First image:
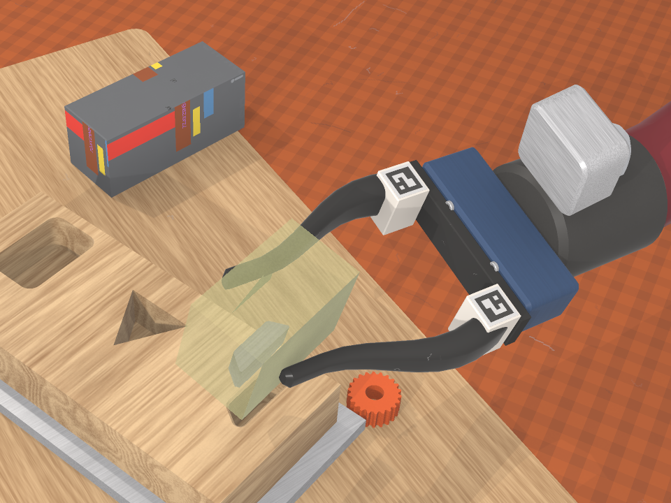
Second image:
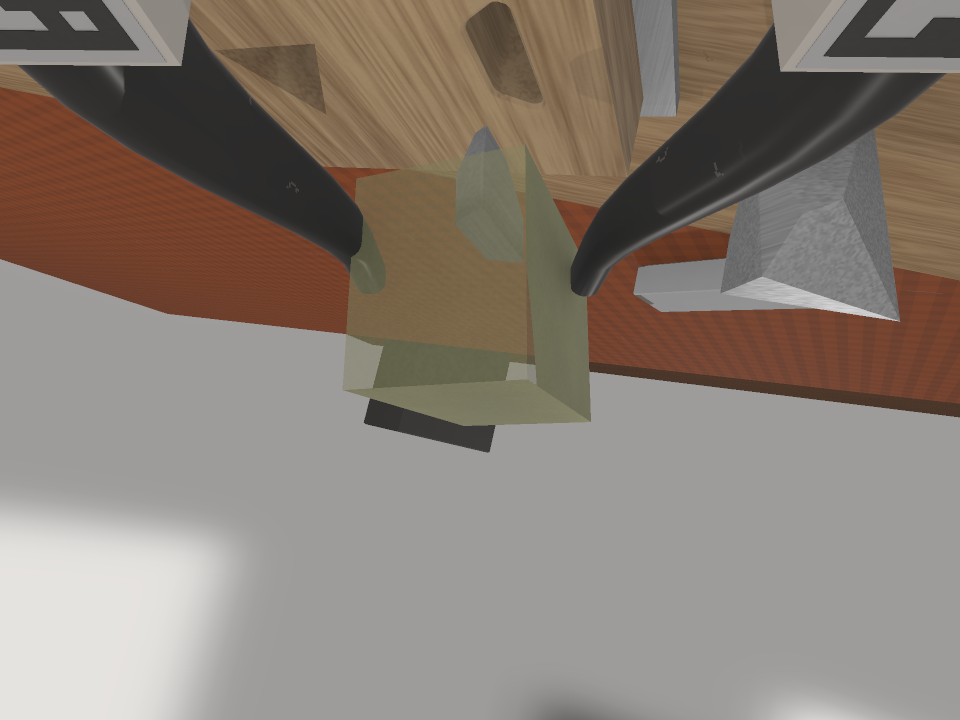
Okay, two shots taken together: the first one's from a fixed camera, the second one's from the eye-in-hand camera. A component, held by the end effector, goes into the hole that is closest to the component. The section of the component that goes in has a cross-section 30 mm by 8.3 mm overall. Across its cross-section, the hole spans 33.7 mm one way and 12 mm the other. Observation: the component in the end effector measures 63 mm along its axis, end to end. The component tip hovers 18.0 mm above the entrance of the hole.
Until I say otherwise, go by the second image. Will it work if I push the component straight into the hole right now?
No. Tilt the component's back end 12° left and 5° away from the camera, pivoting on its tip. Shift the component 1.5 mm left and 5.2 mm towards the camera. Then slide it straight in.
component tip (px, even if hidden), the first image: (246, 373)
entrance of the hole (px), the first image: (256, 394)
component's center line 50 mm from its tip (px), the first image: (270, 307)
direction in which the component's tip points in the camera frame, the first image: [-0.24, 0.58, 0.78]
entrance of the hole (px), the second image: (502, 62)
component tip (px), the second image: (489, 144)
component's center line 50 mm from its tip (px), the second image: (487, 348)
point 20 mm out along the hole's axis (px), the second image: (483, 139)
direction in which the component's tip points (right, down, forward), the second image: [0.01, -0.97, 0.23]
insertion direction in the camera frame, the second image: [0.22, -0.96, 0.16]
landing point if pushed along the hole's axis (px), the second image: (505, 77)
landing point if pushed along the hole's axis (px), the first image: (246, 401)
